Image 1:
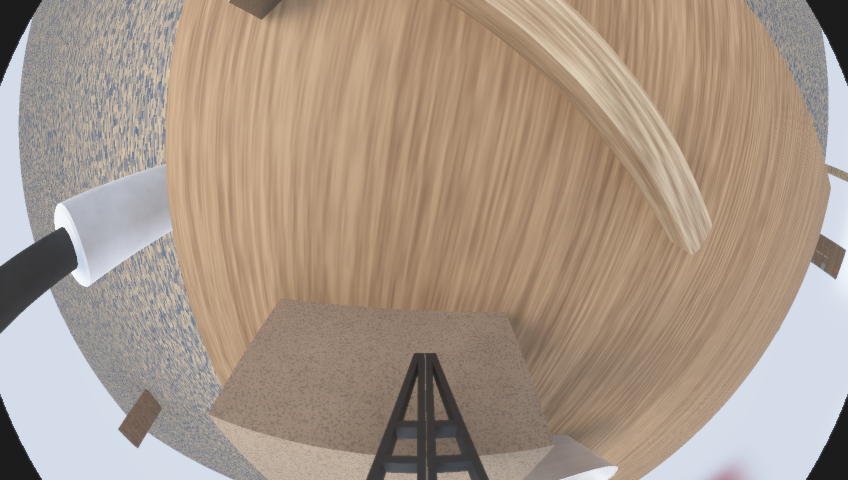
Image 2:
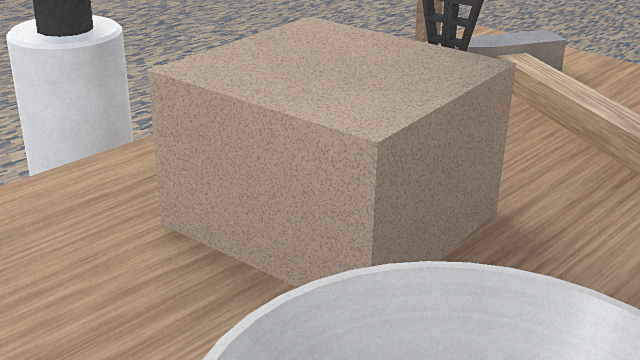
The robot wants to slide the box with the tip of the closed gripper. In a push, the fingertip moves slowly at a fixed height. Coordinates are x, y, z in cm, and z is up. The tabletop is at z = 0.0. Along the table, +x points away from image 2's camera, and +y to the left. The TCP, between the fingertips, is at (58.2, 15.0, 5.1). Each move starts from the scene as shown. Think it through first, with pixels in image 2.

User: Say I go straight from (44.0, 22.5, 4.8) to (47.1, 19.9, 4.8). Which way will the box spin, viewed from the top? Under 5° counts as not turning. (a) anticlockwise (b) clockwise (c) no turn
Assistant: Center of mass: (334, 145)
Path: (301, 225) to (363, 190)
Looking along the push, its line passes 4.8 cm right of the center of mass.
Pushing on the right turns it counterclockwise.
Answer: a

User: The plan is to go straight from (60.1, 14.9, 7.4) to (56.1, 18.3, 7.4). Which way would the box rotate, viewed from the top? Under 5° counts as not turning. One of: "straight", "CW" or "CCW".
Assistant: Center of mass: (334, 145)
Path: (445, 41) to (389, 63)
Looking along the push, its line passes 0.2 cm left of the center of mass.
That leaves almost no lever to turn it.
Answer: straight

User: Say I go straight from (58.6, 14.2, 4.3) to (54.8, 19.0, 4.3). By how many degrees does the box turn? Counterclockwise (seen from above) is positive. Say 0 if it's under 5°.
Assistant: Center of mass: (334, 145)
Path: (454, 102) to (373, 129)
The line of the push goes through the center of mass.
That leaves almost no lever to turn it.
Answer: 0

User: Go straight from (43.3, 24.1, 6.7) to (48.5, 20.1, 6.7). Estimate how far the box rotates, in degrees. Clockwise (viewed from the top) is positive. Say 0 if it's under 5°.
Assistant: Center of mass: (334, 145)
Path: (259, 191) to (360, 135)
Looking along the push, its line passes 3.6 cm right of the center of mass.
Pushing on the right turns it counterclockwise.
Answer: -13
